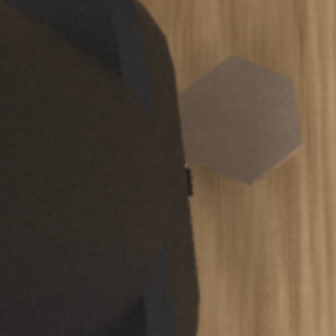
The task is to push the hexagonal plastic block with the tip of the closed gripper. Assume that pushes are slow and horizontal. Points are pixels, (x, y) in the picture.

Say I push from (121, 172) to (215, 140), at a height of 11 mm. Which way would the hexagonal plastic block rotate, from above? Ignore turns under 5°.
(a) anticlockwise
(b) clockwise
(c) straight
c
